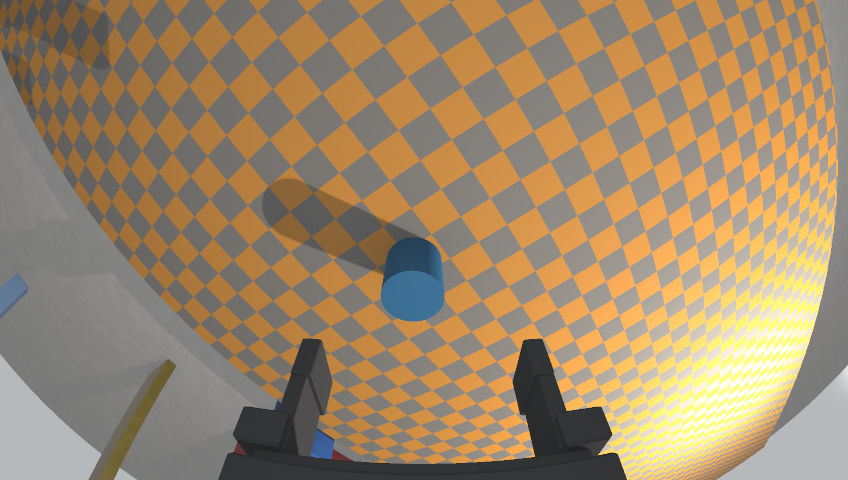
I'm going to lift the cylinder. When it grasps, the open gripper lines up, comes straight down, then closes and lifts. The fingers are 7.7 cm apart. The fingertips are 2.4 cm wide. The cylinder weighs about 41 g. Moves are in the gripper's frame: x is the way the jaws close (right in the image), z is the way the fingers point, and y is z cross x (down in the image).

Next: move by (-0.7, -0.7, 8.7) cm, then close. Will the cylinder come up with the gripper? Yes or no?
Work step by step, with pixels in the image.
Open fingertips: (346, 244) and (475, 244)
Their height above the table: 2.4 cm
Way in: clear.
The fingers overlap it by 1.6 cm from their tips.
They only catch its edge, so the first finger pushes it aside.
Answer: No

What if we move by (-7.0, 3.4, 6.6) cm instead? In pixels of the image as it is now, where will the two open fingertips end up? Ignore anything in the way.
(255, 314) and (369, 319)

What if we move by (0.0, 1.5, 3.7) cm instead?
(347, 328) and (497, 328)

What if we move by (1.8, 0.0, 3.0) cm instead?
(378, 316) and (540, 314)

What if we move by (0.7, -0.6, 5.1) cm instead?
(359, 279) and (511, 279)

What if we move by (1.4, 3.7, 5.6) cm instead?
(381, 335) and (511, 333)

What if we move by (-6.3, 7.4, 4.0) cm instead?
(269, 385) and (383, 394)

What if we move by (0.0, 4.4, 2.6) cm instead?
(351, 380) and (493, 380)

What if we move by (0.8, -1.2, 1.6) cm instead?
(348, 315) and (531, 313)
